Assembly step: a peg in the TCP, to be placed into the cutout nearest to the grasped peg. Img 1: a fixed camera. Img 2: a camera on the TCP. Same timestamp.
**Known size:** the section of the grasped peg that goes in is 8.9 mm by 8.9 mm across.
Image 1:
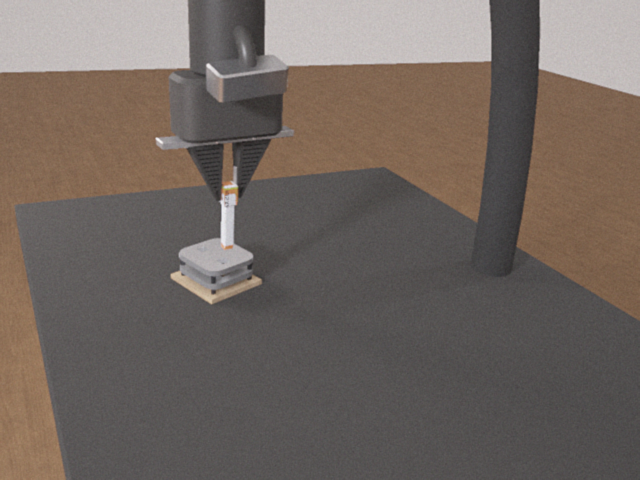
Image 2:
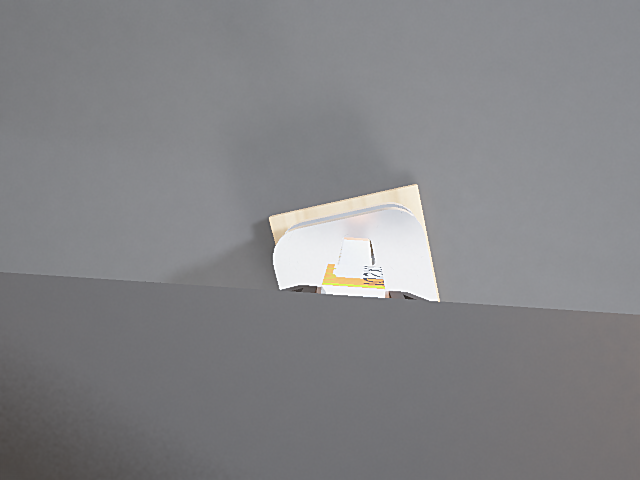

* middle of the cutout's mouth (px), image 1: [223, 260]
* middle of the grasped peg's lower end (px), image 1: [227, 247]
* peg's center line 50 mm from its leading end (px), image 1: [228, 199]
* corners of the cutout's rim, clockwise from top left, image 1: [216, 260], [224, 257], [230, 261], [222, 264]
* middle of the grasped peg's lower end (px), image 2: [355, 251]
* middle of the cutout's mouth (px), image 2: [359, 254]
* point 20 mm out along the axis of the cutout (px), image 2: [359, 268]
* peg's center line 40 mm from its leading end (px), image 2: [353, 284]
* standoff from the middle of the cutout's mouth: 17 mm
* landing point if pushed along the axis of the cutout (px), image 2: [355, 240]
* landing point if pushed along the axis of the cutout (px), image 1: [227, 262]
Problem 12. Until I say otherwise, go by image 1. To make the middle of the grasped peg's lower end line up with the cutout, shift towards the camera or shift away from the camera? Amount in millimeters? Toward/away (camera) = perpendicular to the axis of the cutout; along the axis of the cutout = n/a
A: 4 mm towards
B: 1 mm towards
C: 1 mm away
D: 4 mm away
D
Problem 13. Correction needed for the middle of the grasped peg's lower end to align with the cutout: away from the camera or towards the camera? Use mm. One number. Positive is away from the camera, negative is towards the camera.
4
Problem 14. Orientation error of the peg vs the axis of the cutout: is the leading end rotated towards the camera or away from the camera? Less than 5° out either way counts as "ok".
ok
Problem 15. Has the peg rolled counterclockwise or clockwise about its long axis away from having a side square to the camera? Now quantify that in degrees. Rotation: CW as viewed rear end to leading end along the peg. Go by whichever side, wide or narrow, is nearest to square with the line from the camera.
Can't tell exactly from this view: somewhere between 8° clockwise and 42° counterclockwise. A closer look or another angle would help.
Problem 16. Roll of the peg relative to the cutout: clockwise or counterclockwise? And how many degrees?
clockwise, 16°
